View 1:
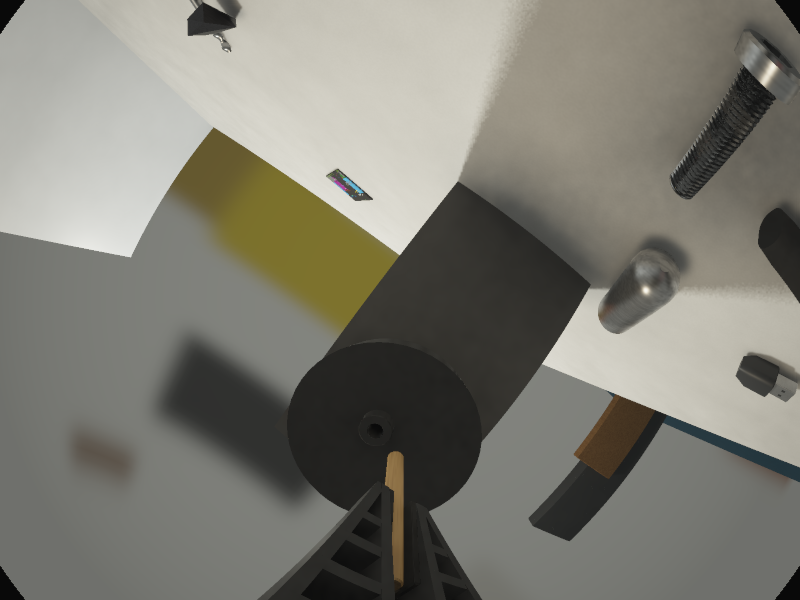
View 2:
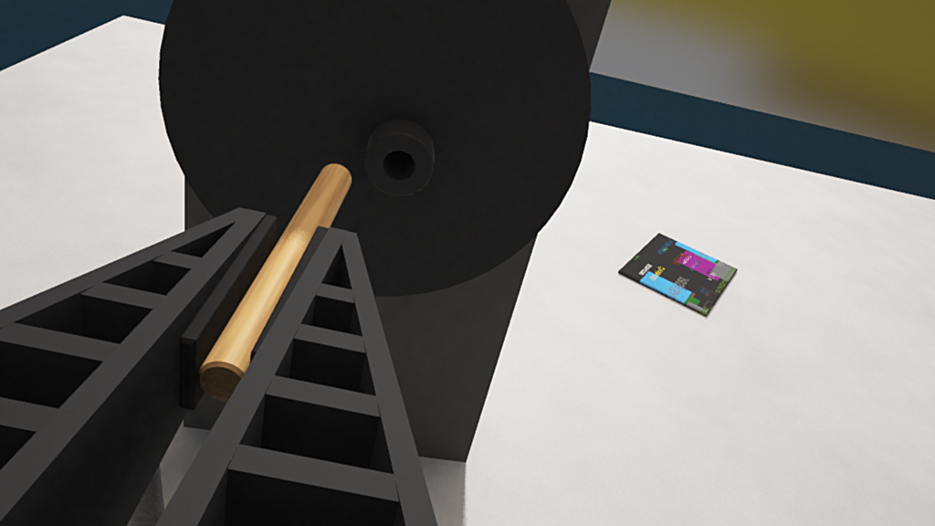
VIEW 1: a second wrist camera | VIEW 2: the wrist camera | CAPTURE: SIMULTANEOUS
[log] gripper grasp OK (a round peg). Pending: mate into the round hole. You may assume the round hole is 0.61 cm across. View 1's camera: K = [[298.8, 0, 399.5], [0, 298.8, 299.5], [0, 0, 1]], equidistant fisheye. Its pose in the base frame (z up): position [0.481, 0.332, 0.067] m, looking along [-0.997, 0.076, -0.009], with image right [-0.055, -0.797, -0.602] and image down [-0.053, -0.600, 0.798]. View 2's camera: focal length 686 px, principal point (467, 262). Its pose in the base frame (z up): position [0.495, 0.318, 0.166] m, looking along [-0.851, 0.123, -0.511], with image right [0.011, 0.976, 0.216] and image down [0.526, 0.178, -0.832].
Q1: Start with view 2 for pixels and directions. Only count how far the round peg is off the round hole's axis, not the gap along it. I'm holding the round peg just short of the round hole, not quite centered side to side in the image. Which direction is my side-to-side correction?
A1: Rightward.
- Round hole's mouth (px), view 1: (375, 431)
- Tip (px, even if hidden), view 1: (395, 457)
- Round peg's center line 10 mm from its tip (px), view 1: (394, 472)
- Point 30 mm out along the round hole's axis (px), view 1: (359, 466)
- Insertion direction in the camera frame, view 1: [0.07, 0.07, 0.99]
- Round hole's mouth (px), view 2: (399, 165)
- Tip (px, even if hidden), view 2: (336, 177)
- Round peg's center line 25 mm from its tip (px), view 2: (299, 245)
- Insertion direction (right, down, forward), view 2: [-0.03, -0.53, 0.85]
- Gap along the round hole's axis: 9.5 mm
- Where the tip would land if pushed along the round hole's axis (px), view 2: (342, 156)
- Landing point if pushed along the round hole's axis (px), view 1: (397, 446)
